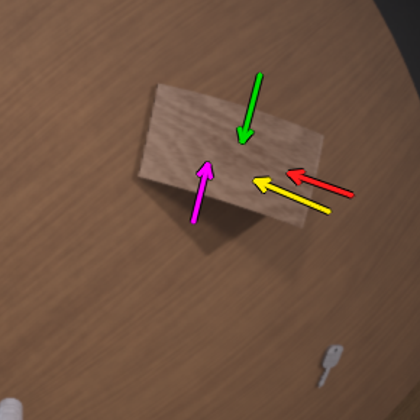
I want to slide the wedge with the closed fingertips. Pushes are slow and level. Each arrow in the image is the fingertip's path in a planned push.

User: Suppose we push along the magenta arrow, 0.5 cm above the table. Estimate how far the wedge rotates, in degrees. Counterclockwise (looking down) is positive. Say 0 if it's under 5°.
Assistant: -26
